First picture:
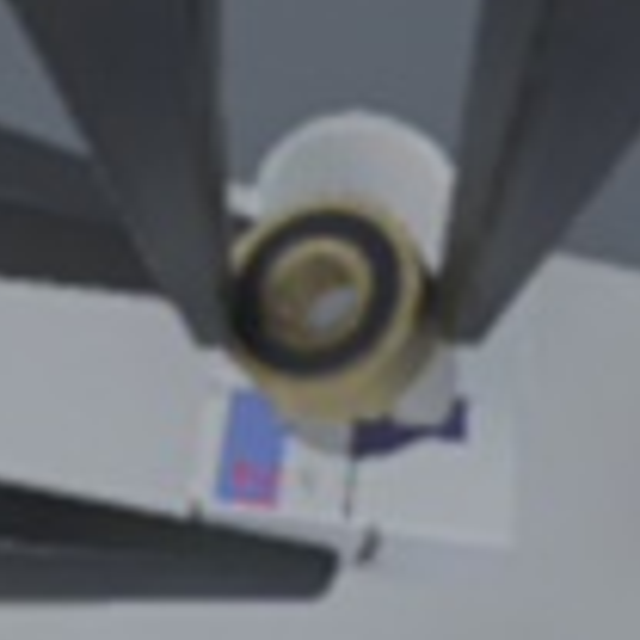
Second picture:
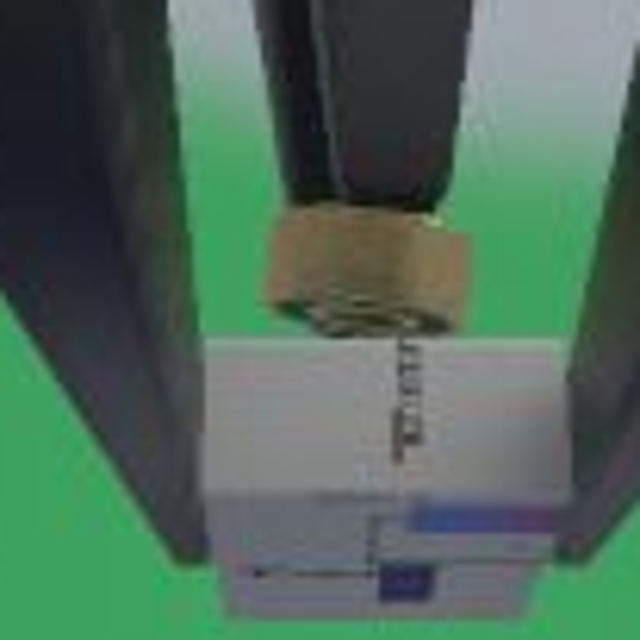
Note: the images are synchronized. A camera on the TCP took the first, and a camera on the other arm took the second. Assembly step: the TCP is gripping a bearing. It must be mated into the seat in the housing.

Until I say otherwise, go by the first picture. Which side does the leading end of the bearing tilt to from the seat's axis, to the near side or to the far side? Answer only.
Far side
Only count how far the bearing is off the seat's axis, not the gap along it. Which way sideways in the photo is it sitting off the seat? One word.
left
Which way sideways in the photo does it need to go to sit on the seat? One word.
right
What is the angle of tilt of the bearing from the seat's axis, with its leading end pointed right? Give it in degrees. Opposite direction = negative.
+21
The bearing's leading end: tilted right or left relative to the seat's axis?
Right
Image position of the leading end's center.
[342, 324]
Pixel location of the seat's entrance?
[357, 367]
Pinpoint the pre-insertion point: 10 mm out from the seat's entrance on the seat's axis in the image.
[361, 327]
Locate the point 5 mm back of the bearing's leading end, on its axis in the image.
[327, 306]
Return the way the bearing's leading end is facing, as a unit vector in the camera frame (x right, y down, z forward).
[0.40, 0.33, 0.85]
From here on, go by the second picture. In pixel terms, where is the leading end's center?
[363, 317]
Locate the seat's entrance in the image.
[360, 415]
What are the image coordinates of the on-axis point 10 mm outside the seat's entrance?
[359, 335]
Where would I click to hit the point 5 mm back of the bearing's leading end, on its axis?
[368, 273]
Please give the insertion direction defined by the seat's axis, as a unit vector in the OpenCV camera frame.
[0.00, 0.95, -0.33]
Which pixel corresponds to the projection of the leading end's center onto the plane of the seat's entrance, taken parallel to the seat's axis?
[364, 406]
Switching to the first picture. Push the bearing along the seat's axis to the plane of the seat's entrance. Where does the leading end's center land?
[338, 368]
